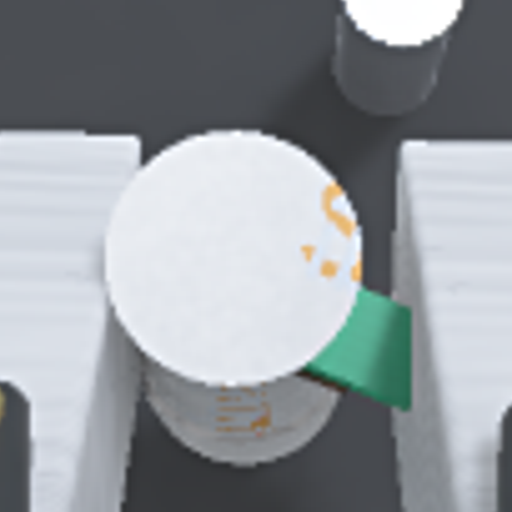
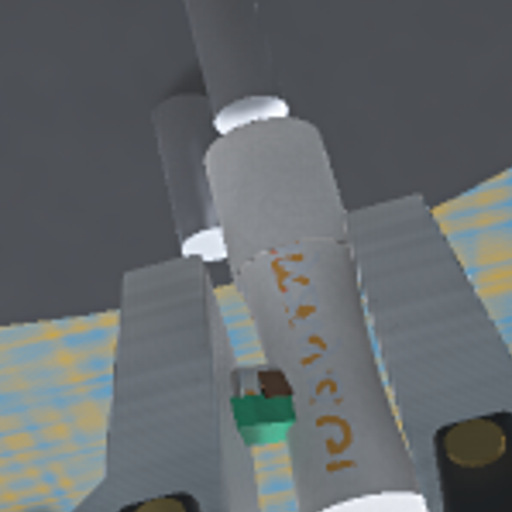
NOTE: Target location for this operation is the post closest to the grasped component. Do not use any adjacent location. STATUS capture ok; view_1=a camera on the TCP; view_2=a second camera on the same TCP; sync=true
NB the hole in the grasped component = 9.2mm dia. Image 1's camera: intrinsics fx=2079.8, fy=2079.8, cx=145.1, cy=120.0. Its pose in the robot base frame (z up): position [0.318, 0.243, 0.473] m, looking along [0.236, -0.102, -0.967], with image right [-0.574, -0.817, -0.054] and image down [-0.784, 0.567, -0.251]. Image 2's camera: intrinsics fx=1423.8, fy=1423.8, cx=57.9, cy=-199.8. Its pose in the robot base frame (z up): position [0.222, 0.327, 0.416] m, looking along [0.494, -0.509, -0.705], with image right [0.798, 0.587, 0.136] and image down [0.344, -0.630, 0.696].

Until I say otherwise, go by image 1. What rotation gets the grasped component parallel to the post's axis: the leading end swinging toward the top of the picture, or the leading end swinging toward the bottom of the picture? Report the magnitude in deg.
1° down
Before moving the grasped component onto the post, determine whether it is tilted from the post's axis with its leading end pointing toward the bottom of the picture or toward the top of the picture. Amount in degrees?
1° up
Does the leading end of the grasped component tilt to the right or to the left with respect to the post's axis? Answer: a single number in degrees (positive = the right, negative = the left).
0
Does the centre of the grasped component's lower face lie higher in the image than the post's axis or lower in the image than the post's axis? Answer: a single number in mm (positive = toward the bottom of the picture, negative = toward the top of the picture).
1
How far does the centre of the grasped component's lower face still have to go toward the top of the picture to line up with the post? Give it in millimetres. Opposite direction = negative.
1
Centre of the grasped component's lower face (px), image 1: [243, 363]
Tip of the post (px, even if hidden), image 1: [248, 364]
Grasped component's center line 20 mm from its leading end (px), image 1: [239, 318]
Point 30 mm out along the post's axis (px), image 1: [245, 291]
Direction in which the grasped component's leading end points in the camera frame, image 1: [0.06, 0.24, 0.97]
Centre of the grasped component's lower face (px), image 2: [262, 149]
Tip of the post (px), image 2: [251, 117]
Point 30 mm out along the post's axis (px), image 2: [319, 369]
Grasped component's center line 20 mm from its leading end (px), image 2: [308, 315]
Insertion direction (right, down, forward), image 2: [-0.14, -0.70, 0.70]
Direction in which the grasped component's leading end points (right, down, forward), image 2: [-0.14, -0.69, 0.71]
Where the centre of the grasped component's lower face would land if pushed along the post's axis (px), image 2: [252, 114]
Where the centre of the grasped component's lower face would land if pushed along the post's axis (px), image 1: [244, 372]
